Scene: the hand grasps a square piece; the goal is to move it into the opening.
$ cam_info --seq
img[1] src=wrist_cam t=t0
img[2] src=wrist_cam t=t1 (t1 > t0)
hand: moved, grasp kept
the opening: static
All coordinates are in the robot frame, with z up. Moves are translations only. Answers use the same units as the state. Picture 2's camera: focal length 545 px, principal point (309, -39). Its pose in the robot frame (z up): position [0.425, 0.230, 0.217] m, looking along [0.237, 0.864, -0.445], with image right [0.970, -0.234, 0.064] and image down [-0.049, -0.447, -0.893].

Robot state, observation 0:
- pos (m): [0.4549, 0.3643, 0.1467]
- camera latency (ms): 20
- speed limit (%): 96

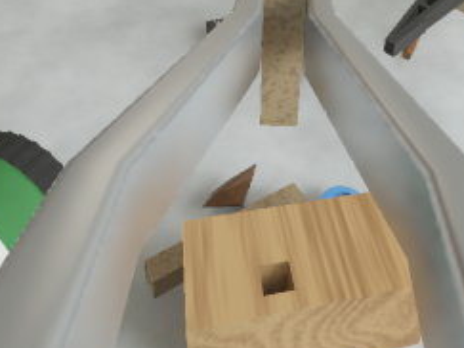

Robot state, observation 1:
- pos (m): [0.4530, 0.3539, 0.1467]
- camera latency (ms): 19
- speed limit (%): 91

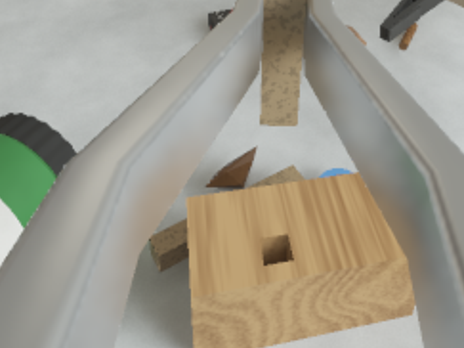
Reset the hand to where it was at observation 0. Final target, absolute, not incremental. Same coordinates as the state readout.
[0.4549, 0.3643, 0.1467]
